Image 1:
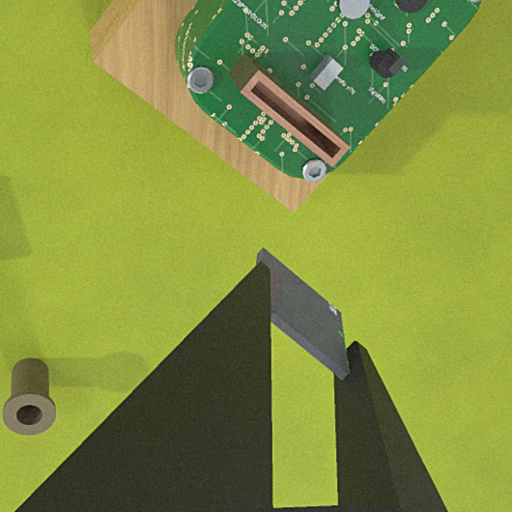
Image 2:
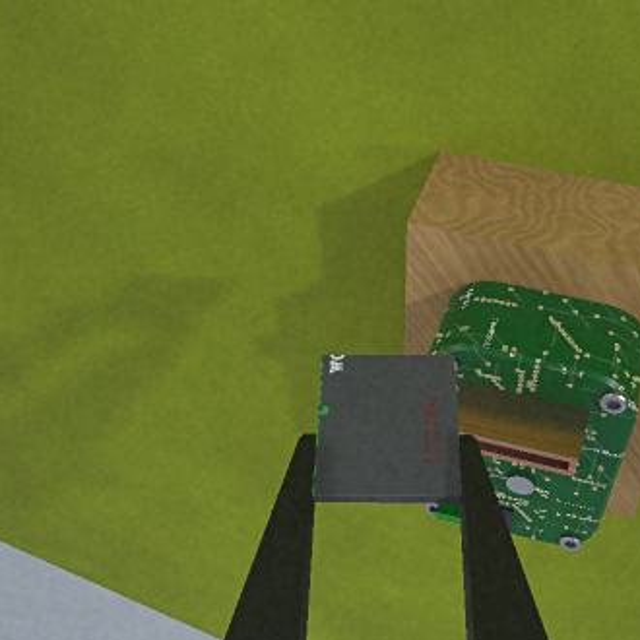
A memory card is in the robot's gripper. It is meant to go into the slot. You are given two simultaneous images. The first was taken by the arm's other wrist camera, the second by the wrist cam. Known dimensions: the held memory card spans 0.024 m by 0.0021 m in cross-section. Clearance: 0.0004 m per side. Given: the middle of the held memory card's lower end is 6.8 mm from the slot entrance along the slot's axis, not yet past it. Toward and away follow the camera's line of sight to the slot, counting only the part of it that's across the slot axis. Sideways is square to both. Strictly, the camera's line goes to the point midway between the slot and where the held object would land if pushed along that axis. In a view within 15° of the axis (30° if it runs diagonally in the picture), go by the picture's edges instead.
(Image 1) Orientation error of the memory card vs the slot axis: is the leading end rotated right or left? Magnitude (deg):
7° right
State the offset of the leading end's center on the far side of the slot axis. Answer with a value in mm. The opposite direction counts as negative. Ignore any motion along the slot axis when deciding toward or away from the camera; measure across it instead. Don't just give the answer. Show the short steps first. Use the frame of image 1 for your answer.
Image 1: leading end at (299, 283), slot at (297, 120)
Image 2: leading end at (388, 358), slot at (509, 452)
Let g be the gap along the axis, d the offset away from image 1's camera, and s the offset to the right in image 1
s ≈ -17.7 mm
In image 1 it looks 29.7 mm out along the axis: 0.41 g + 0.9 d + 0.1 s = 29.7
In image 2 it looks -10.4 mm out along the axis: 0.79 g - 0.17 d + 0.59 s = -10.4
Solving: g = 6.9 mm, d = 31.8 mm
Answer: +31.8
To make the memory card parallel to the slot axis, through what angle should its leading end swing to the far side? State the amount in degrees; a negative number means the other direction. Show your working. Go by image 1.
Leading end at (299, 283)
30 mm back along its center line: (300, 336)
If it were straight, that would be at (336, 357)
The difference has a component of 32.0 px to the near side
At about 3.99 px/mm, that's 32.0 / 3.99 = 8.0 mm
Its back end leans asin(8.0 / 30) = 15° that way, so its leading end points to the far side
Answer: -15
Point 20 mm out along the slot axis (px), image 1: (322, 155)
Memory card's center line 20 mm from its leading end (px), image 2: (387, 442)
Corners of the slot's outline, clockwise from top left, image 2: (451, 433), (569, 462), (567, 470), (450, 442)
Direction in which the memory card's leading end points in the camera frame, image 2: [0.00, -0.78, 0.62]
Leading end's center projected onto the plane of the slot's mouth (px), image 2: (399, 332)
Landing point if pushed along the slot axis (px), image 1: (292, 268)
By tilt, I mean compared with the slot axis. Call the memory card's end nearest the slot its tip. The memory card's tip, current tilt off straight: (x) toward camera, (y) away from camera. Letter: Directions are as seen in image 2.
y
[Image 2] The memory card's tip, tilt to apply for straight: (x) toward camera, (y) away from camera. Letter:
x
